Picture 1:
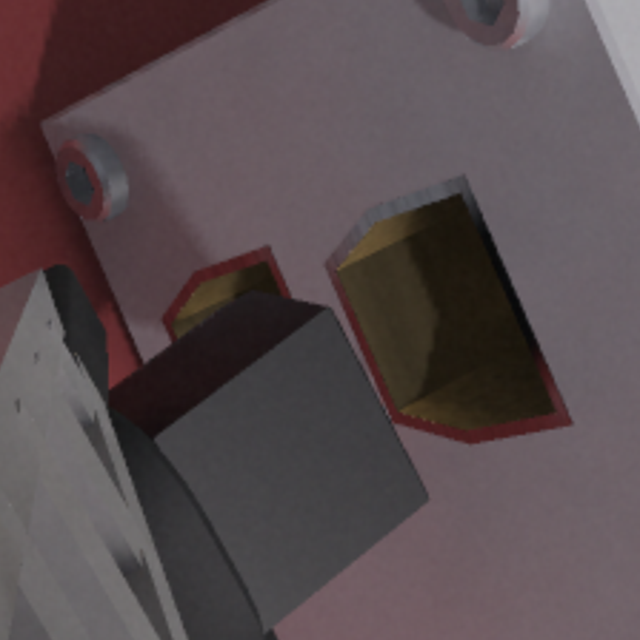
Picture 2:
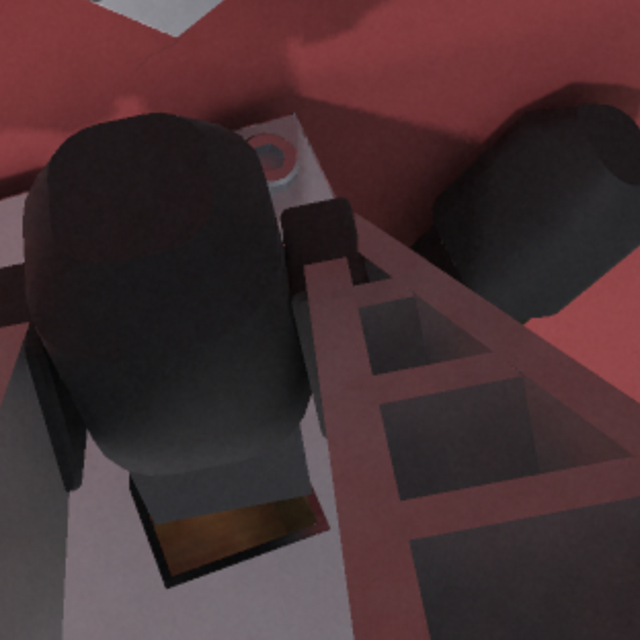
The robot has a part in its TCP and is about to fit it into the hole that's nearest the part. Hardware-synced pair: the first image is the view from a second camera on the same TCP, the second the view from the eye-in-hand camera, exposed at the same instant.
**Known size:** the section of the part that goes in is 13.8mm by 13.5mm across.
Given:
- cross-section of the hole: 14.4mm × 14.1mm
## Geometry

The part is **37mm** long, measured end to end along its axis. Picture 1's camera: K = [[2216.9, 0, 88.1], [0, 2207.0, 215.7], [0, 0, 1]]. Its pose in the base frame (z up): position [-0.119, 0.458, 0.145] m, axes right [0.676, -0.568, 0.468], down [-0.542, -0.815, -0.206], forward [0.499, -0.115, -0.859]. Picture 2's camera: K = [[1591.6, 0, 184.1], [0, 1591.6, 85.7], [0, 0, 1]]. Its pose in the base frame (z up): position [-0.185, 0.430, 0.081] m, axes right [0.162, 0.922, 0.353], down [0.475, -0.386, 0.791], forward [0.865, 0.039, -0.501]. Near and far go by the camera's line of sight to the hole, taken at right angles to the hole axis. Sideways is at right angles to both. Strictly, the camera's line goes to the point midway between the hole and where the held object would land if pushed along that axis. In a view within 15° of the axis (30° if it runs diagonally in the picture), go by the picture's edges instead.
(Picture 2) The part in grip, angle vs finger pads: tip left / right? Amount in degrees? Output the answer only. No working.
0°
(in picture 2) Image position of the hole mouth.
(216, 476)
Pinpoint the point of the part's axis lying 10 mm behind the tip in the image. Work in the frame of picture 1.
(188, 483)
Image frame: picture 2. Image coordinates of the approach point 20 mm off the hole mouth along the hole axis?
(233, 390)
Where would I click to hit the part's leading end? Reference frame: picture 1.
(317, 384)
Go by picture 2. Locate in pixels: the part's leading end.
(223, 436)
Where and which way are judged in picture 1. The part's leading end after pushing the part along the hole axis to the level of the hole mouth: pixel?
(435, 323)
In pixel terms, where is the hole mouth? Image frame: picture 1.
(435, 322)
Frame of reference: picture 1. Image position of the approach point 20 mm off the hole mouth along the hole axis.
(184, 451)
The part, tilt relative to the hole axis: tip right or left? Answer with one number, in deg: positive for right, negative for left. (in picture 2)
15
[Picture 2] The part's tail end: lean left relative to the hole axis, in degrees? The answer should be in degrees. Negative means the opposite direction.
15
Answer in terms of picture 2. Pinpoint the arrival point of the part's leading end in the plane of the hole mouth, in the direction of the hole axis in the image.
(215, 476)
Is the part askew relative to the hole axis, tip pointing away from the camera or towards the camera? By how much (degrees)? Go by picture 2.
3° towards
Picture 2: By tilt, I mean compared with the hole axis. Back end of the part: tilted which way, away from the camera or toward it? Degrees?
Away from the camera, 3°
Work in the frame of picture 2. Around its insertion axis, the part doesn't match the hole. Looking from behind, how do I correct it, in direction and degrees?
Counter-clockwise by 14°
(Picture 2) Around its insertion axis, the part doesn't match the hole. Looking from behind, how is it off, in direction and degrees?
Clockwise by 14°
